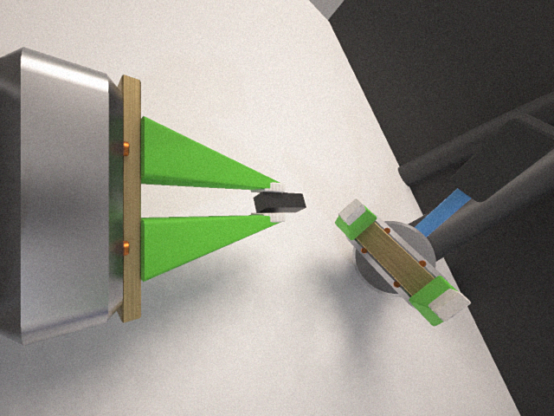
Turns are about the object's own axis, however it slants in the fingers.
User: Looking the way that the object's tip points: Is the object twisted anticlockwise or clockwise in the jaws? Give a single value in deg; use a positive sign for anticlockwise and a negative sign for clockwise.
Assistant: 20

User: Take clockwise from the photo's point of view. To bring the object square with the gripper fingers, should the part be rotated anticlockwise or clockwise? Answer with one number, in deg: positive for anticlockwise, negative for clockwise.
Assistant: -20

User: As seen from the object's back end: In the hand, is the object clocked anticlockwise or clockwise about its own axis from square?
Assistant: Anticlockwise
